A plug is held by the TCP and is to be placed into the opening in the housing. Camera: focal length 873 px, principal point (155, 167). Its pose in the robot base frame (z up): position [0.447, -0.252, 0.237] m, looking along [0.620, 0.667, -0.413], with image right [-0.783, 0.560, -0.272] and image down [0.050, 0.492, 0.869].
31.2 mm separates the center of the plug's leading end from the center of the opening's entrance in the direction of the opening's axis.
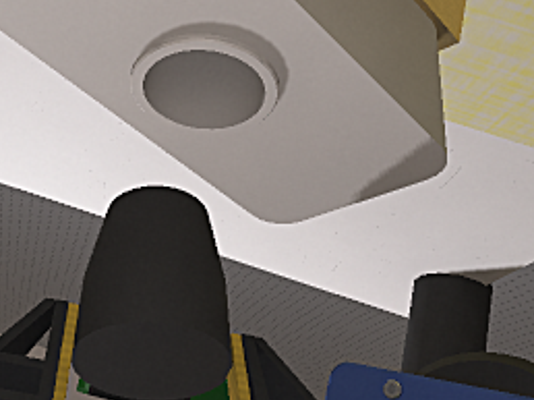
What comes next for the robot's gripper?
Tilt the plug's back end 4° to the left and 7° further from the camera, pivoting on its leading end. Shift the plug 5.8 mm to the right and 0.9 mm further from the camera. Then guide it straight in.
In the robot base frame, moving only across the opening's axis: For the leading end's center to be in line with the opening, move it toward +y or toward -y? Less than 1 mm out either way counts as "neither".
+y
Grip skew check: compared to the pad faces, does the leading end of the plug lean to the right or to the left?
left
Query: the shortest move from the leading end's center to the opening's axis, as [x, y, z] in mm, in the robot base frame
[-4.0, 4.2, -0.7]
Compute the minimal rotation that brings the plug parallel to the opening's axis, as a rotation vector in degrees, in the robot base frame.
[-3, 7, 0]
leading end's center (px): (157, 218)
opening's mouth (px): (203, 91)
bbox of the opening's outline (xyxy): [143, 49, 265, 128]
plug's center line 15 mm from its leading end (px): (154, 288)
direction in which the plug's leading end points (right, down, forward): [0.04, -0.76, 0.65]
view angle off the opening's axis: 51°
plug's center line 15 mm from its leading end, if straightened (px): (147, 293)
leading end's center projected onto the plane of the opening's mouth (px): (175, 85)
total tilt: 8°
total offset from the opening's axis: 5.9 mm
